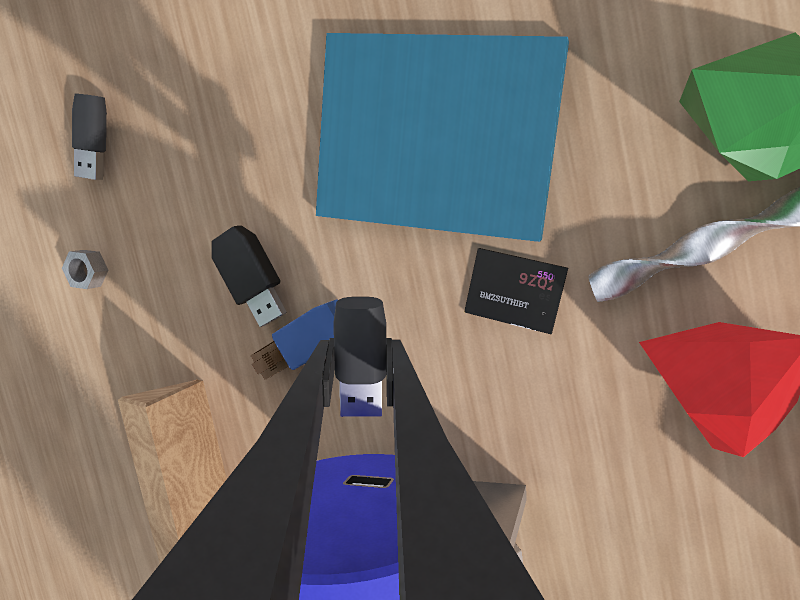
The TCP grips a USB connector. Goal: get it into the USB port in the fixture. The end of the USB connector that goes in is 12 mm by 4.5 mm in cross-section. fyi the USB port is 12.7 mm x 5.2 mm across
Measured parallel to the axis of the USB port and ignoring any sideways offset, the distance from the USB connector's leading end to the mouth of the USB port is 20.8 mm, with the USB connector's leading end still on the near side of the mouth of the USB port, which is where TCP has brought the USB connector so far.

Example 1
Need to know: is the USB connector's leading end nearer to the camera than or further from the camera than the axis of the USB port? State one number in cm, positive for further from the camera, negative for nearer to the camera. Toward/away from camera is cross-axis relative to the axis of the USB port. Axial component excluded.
0.1
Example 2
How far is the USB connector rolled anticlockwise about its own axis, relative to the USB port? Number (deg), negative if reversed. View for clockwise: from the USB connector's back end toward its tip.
20
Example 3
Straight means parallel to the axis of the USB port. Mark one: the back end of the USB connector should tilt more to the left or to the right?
left
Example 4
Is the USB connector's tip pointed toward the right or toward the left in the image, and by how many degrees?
Toward the left, 4°
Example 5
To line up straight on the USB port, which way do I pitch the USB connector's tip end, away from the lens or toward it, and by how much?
Toward the lens, 14°
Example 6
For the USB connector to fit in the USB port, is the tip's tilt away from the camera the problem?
Yes
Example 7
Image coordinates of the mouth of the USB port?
[368, 481]
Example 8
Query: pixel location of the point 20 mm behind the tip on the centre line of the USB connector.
[360, 350]
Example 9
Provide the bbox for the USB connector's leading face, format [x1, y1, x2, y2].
[340, 408, 382, 417]
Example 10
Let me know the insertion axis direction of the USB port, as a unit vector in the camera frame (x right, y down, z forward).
[0.08, 0.98, 0.15]
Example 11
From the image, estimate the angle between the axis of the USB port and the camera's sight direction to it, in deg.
65°
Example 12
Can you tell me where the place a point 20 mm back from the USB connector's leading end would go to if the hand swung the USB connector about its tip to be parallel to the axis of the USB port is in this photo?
[355, 345]
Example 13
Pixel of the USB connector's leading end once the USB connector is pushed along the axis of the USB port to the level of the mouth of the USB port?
[367, 480]
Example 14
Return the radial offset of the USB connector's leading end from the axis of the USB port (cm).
0.1 cm
